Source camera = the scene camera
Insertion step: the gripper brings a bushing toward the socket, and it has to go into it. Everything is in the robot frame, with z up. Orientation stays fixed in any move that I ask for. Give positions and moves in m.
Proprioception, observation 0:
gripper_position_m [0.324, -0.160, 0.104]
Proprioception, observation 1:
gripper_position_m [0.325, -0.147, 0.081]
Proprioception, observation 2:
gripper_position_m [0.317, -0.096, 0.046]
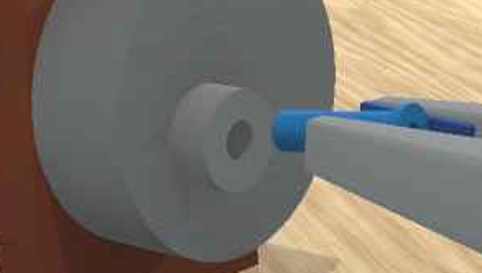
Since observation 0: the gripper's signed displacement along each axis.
[-0.007, 0.064, -0.058]
